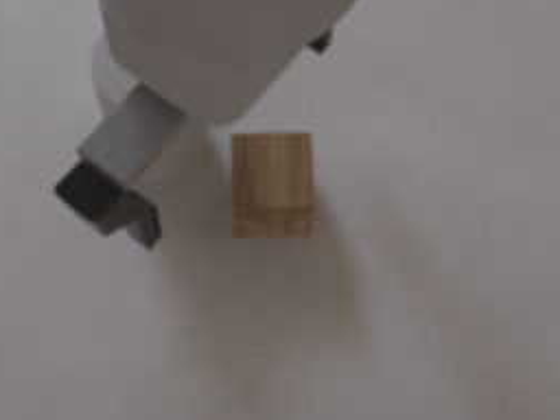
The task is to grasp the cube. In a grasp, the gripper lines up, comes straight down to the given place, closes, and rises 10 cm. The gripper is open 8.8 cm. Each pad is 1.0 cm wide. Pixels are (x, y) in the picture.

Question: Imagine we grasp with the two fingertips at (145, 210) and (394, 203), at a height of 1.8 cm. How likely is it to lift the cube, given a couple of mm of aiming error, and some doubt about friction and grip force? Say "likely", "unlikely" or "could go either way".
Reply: likely
